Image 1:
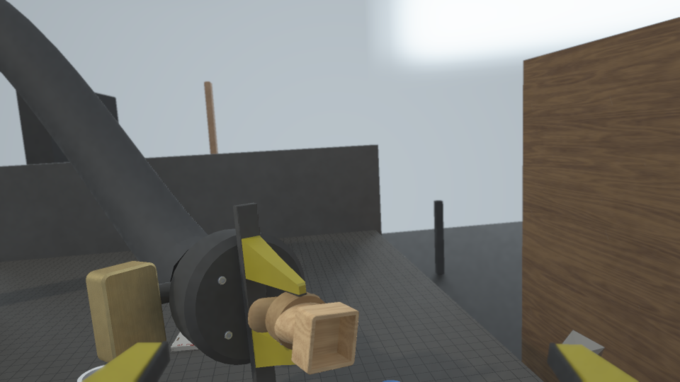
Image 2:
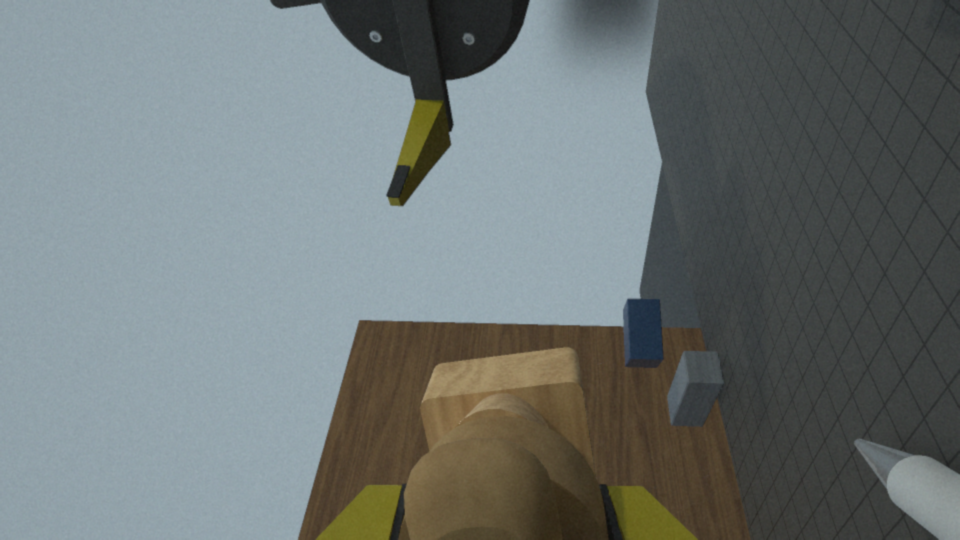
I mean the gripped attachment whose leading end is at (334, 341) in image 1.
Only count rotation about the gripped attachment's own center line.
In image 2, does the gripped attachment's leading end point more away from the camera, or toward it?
away
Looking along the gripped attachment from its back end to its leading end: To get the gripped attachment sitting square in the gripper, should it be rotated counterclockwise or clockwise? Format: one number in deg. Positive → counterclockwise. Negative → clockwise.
-10
